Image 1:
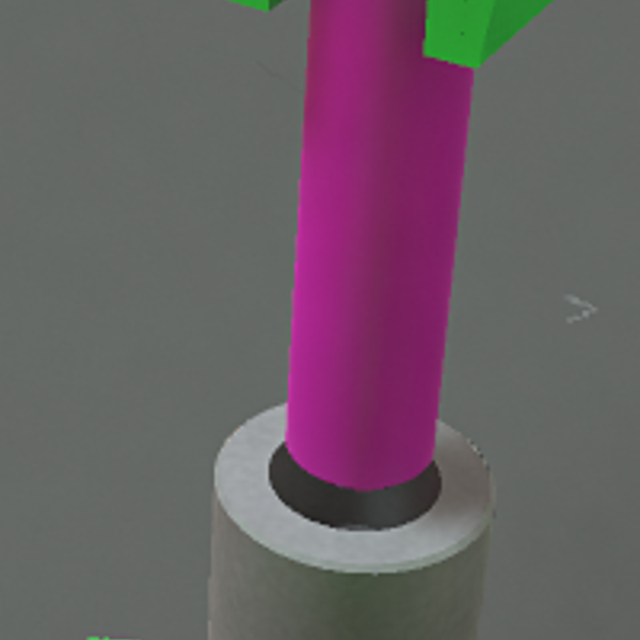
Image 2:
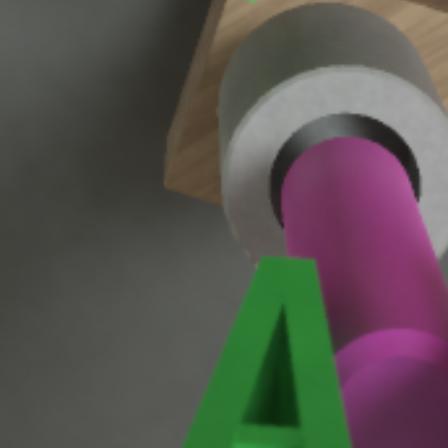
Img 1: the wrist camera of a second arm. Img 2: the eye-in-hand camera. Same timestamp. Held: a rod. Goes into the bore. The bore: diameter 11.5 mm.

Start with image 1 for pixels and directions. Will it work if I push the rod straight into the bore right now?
Yes. It's lined up and straight, so push it straight in.
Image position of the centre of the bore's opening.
(354, 475)
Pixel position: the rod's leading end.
(358, 455)
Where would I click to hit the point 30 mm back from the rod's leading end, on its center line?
(391, 48)
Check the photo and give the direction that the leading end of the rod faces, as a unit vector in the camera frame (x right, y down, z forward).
[0.02, 0.85, 0.53]
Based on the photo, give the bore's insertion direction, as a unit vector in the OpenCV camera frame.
[0.02, 0.85, 0.53]
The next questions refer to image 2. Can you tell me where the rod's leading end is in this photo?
(345, 195)
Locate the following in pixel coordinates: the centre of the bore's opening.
(344, 186)
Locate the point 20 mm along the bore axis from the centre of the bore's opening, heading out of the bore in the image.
(366, 276)
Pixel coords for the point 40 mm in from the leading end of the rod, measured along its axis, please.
(398, 411)
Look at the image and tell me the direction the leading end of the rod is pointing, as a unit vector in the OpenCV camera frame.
[0.00, -0.13, 0.99]
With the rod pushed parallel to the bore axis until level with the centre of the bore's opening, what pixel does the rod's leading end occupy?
(343, 189)
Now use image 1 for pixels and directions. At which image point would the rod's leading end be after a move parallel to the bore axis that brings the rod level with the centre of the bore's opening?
(356, 474)
